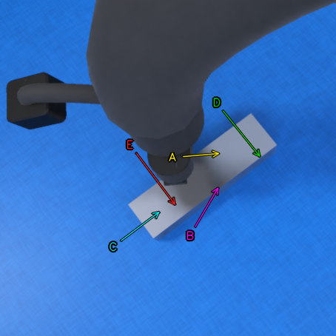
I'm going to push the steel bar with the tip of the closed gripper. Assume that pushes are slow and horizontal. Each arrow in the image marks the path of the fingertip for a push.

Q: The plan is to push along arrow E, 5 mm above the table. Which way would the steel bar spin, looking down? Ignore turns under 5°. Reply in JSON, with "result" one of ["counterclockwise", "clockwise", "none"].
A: {"result": "counterclockwise"}
